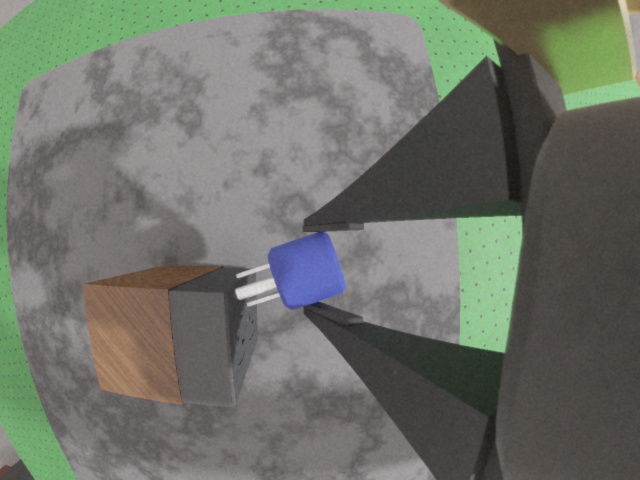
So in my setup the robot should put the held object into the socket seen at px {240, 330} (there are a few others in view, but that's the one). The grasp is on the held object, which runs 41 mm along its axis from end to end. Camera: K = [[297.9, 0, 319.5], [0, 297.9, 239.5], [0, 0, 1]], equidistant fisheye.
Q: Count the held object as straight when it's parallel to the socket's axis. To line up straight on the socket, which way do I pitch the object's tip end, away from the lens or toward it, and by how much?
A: Toward the lens, 6.3°
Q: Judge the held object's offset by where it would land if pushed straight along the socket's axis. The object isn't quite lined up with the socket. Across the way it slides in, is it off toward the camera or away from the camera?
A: toward
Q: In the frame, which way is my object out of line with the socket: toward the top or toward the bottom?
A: top
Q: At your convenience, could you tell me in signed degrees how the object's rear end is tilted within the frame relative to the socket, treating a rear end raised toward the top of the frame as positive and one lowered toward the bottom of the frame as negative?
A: +17.8°
